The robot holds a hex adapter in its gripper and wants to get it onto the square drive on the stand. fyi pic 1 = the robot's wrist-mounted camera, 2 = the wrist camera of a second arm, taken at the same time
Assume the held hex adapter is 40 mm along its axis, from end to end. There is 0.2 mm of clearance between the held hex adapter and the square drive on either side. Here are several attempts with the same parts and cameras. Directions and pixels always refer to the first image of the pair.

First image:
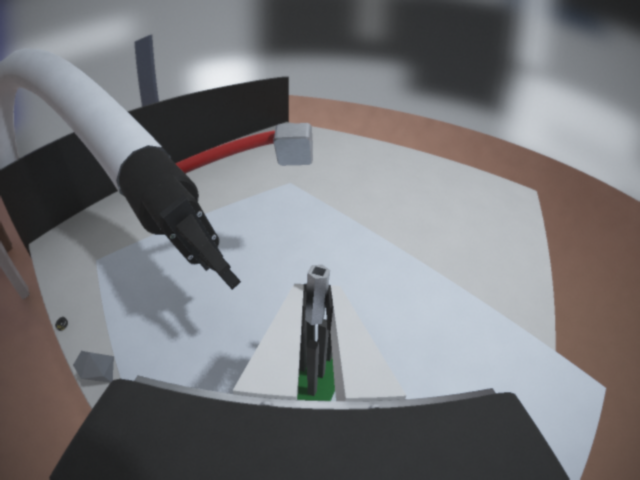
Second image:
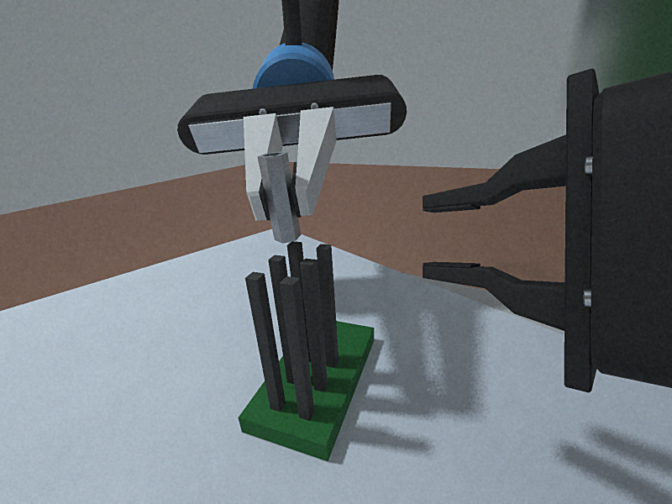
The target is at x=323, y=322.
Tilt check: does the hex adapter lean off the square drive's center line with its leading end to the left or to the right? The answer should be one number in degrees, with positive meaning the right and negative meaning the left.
-3
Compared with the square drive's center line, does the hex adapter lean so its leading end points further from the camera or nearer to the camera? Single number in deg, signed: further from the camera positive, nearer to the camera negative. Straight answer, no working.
-3

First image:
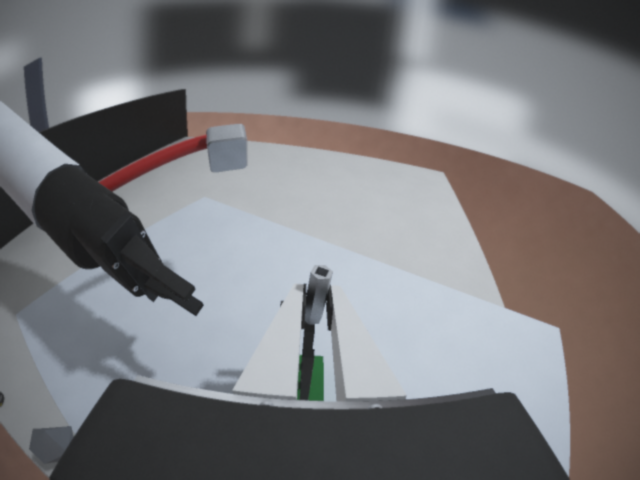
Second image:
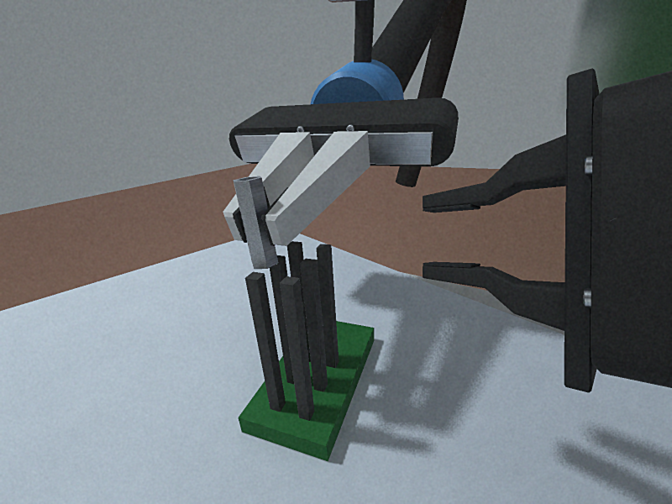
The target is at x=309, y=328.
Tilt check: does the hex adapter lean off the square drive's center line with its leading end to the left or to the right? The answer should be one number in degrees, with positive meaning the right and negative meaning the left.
-3
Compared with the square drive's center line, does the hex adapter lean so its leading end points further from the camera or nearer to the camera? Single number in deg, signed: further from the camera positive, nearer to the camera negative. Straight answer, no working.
0

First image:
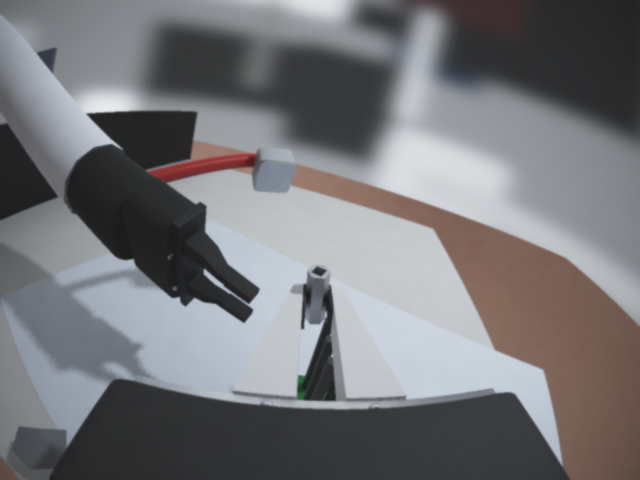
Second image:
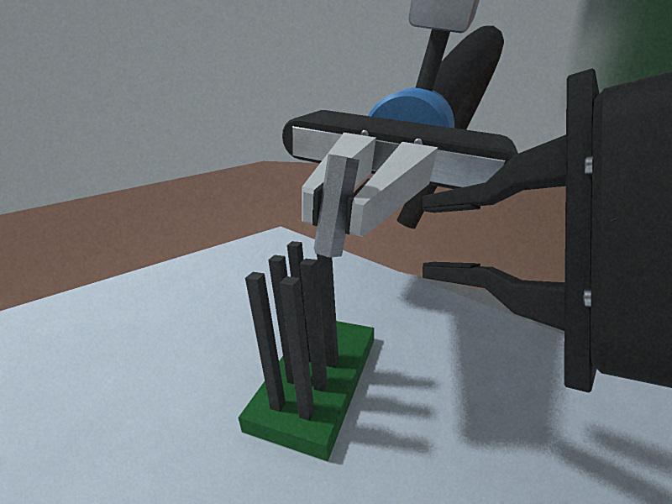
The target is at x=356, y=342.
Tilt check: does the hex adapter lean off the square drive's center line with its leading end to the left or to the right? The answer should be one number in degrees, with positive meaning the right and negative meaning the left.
6
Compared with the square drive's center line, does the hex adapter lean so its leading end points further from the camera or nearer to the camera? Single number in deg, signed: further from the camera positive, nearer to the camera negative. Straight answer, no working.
12
